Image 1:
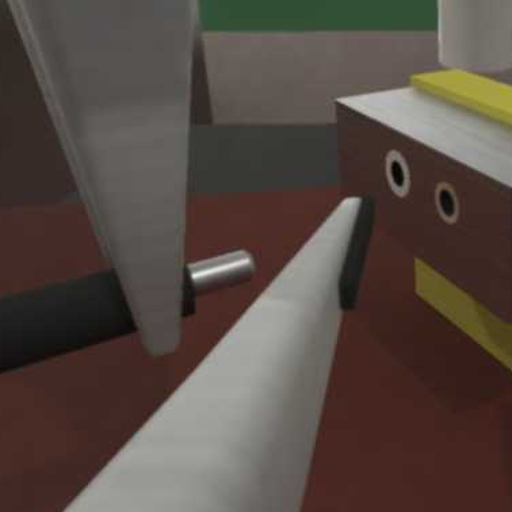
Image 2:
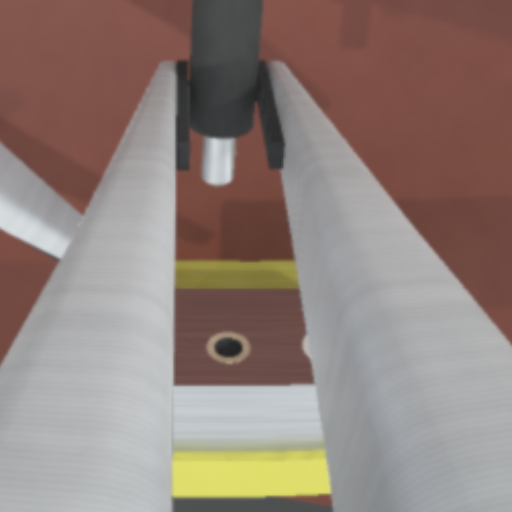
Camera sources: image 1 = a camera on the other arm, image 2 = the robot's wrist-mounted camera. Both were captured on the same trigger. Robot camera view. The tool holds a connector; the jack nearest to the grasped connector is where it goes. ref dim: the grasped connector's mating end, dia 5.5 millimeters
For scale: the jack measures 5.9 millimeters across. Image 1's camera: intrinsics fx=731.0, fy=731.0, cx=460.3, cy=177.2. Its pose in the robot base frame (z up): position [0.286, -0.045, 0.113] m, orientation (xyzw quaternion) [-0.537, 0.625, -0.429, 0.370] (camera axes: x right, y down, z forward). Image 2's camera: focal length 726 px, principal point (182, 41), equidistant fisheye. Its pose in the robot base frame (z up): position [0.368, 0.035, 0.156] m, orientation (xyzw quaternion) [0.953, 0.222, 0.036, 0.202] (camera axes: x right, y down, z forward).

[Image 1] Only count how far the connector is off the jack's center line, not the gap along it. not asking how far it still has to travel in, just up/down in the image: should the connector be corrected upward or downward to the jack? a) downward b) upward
b
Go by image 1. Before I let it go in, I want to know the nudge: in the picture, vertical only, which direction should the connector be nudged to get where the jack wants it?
Up
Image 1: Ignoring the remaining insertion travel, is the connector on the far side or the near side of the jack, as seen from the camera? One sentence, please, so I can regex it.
It is on the near side.
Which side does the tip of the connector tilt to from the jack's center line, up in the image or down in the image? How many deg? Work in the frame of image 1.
1° up
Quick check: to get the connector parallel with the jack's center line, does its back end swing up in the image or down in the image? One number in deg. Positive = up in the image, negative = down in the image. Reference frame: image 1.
1
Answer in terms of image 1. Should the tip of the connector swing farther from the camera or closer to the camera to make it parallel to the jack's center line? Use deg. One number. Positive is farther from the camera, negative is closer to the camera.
2
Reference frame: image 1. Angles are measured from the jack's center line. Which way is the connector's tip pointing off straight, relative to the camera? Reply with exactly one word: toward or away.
toward
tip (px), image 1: (251, 264)
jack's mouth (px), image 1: (446, 202)
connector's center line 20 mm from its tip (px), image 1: (127, 299)
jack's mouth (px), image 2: (228, 347)
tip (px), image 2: (216, 179)
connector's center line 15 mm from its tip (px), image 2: (221, 100)
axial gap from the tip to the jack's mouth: 42.4 mm
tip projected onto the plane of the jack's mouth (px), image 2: (209, 347)
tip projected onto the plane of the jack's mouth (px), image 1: (457, 208)
